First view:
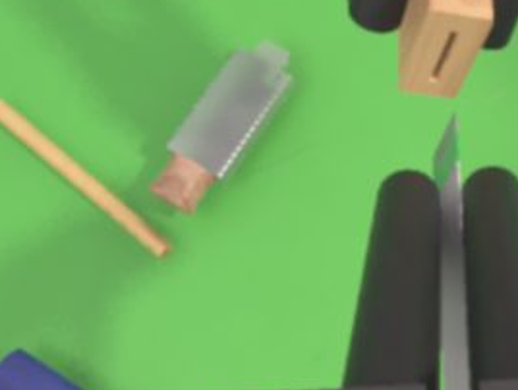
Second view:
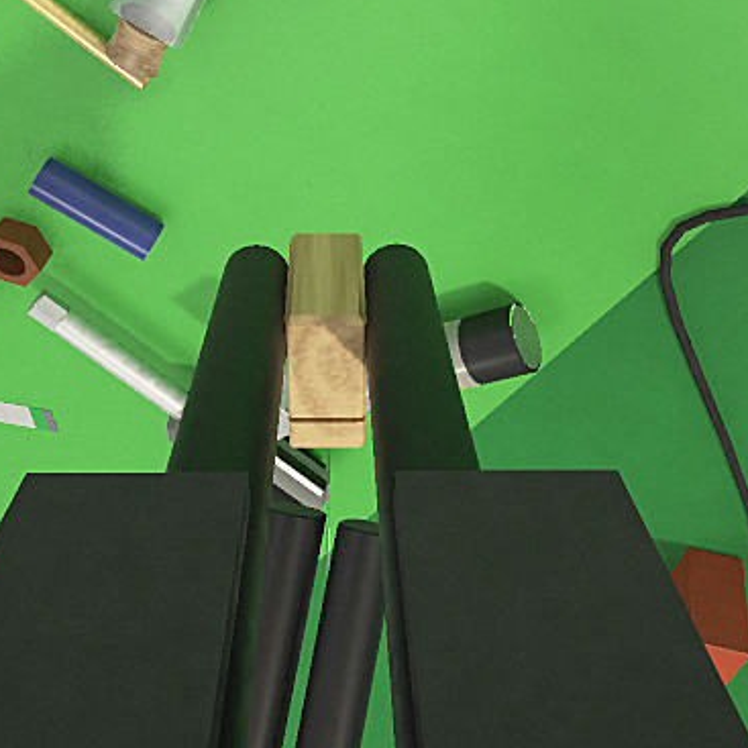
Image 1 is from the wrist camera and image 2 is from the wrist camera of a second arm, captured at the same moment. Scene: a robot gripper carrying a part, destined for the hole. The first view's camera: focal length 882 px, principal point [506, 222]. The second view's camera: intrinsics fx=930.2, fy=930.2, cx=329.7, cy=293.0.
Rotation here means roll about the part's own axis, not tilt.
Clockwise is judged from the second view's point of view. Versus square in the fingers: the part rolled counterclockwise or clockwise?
Counterclockwise
